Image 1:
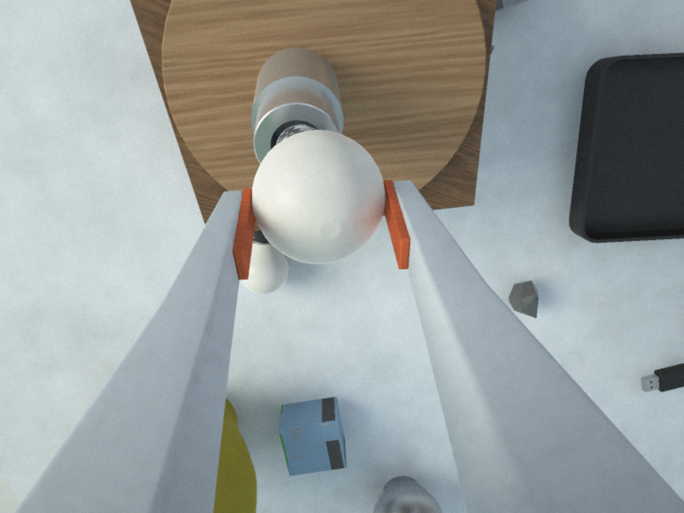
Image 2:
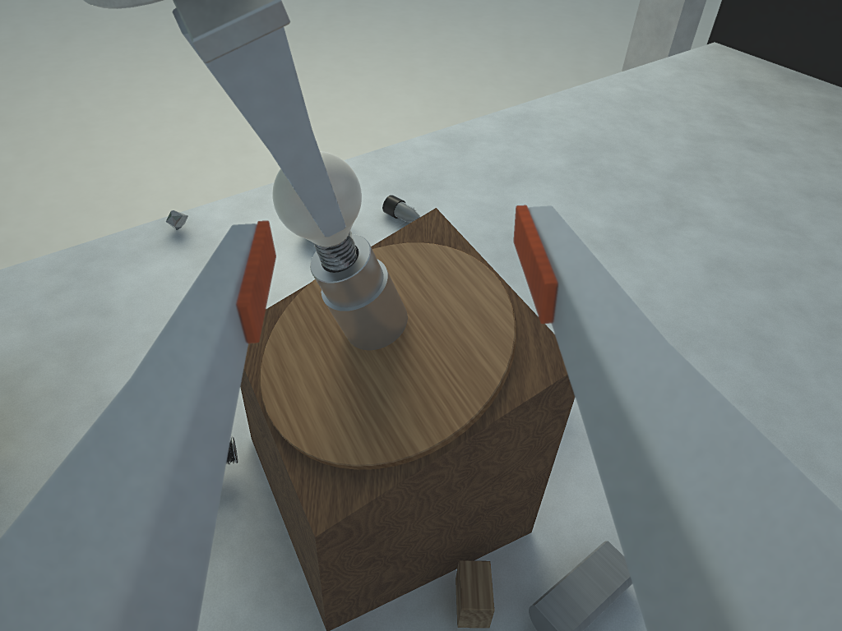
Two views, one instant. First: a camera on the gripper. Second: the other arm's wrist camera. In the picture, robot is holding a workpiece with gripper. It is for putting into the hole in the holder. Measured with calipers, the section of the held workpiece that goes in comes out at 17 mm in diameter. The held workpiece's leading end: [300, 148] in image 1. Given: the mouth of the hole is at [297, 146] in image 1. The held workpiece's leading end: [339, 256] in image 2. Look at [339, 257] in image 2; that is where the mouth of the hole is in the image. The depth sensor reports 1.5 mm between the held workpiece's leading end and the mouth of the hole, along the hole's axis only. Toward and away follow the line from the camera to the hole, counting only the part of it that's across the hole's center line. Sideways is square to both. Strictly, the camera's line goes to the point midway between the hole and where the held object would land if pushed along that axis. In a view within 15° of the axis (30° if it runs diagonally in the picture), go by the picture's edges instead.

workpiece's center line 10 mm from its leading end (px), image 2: [333, 241]
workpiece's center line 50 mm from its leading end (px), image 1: [327, 220]
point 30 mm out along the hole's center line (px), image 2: [313, 208]

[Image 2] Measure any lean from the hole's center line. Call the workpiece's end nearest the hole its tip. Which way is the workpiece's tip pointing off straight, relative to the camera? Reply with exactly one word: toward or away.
away

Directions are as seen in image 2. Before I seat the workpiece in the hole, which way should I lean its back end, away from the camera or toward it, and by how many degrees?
Away from the camera, by 8 degrees.
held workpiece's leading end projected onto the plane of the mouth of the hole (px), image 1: [300, 146]
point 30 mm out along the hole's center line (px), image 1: [297, 195]
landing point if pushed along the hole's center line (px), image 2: [340, 258]

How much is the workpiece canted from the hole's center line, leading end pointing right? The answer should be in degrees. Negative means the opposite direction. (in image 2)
-6

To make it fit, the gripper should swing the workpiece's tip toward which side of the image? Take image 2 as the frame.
Right

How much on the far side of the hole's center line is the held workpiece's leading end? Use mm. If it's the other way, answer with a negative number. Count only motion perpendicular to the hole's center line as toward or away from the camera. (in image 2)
-1.0

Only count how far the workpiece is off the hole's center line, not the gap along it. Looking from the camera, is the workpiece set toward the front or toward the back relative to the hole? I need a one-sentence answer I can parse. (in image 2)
It is set toward the front.

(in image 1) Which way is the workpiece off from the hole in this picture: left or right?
right
